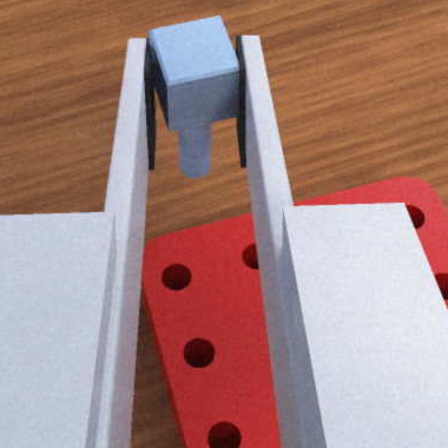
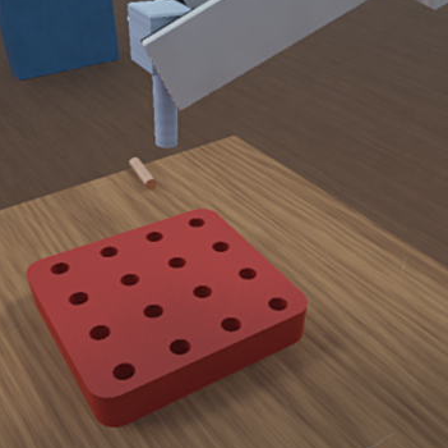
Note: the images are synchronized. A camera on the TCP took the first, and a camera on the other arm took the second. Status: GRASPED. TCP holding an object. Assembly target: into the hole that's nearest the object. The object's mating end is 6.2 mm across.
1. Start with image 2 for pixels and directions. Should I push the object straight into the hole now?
No. Tilt the object's top 2.3 degrees left, pivoting on its tip. Then guide it straight in.
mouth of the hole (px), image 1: (199, 352)
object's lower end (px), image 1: (195, 164)
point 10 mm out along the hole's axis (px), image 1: (198, 335)
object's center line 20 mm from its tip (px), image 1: (194, 102)
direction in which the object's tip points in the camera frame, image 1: [-0.01, 0.62, 0.79]
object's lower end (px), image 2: (166, 142)
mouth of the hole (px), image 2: (180, 346)
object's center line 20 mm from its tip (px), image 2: (164, 69)
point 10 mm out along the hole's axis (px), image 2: (178, 328)
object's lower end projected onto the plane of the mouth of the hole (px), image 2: (181, 345)
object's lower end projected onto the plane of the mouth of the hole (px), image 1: (201, 355)
